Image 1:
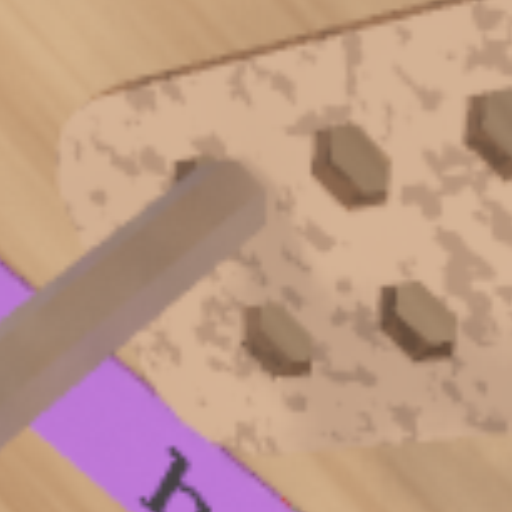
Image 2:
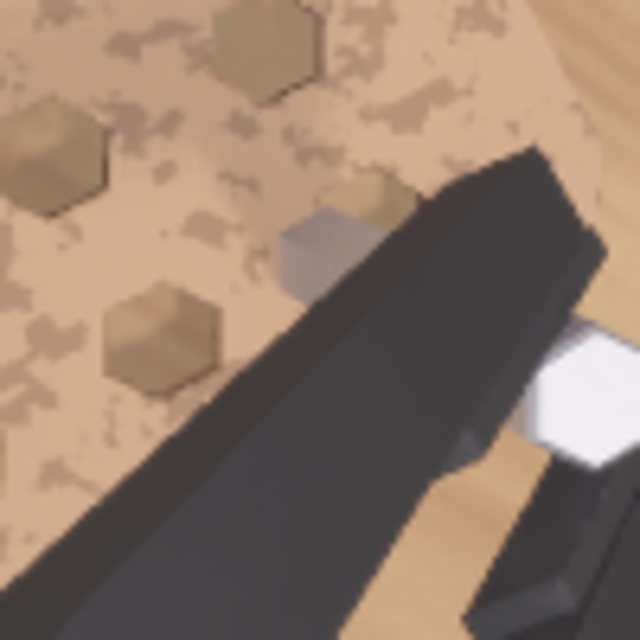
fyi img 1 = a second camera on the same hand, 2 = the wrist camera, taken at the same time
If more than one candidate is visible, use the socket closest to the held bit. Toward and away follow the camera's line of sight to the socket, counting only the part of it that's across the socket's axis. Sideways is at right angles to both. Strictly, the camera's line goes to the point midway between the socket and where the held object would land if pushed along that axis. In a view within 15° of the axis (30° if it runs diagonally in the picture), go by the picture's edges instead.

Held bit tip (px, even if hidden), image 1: (235, 193)
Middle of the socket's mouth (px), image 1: (208, 197)
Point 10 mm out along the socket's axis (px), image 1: (152, 242)
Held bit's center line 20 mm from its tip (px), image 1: (117, 288)
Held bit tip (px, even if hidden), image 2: (325, 258)
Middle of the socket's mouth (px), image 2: (372, 225)
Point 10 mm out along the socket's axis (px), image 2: (400, 237)
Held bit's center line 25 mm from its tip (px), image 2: (396, 295)
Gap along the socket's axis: 0.001 m
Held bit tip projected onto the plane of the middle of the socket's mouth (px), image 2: (322, 257)
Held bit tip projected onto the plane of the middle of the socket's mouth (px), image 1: (242, 187)

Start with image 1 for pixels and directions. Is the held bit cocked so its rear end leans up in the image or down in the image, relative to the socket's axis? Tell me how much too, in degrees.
0°

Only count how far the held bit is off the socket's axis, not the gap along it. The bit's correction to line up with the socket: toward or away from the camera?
Away

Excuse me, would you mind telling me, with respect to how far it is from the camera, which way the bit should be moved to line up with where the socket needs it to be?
Farther from the camera
